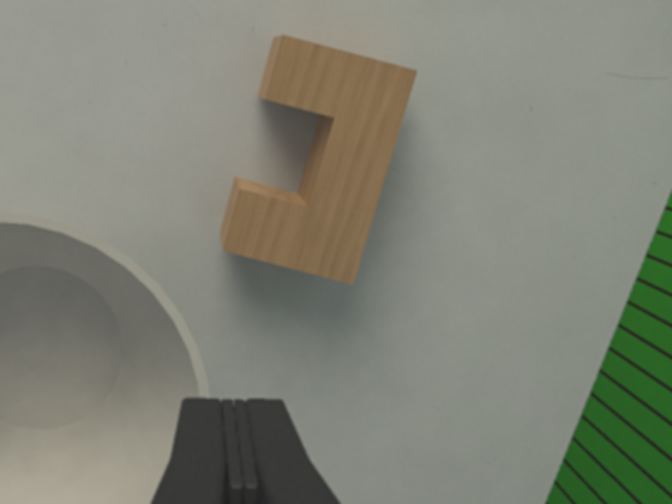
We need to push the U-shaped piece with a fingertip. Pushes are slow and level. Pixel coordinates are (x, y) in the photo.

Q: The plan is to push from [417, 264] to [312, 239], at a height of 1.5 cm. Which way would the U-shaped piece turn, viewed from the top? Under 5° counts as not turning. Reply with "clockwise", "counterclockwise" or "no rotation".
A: clockwise

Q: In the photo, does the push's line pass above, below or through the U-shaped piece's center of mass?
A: Below it
